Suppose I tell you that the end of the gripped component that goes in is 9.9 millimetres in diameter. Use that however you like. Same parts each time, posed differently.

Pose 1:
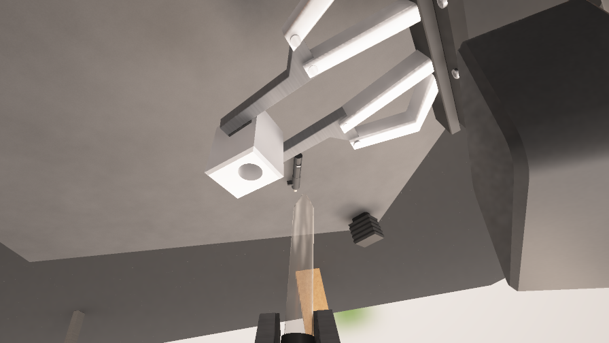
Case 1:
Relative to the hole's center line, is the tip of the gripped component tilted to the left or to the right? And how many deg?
5.4 degrees right
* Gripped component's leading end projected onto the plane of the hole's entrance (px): x=303, y=187

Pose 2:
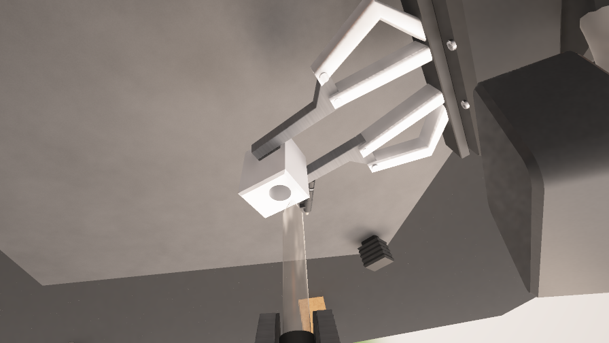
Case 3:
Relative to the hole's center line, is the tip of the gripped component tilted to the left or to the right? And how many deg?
0.0 degrees
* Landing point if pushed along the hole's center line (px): x=292, y=195

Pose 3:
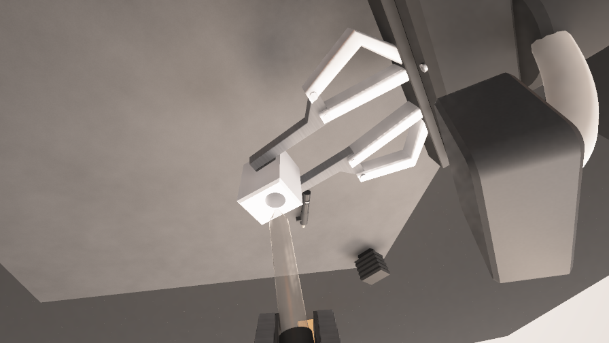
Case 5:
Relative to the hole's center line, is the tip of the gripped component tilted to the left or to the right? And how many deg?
6.2 degrees left
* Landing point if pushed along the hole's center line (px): x=277, y=195

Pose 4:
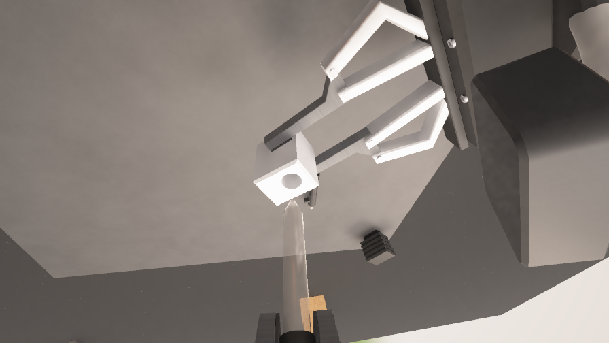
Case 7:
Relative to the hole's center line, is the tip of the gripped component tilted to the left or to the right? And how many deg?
0.0 degrees
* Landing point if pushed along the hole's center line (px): x=291, y=181
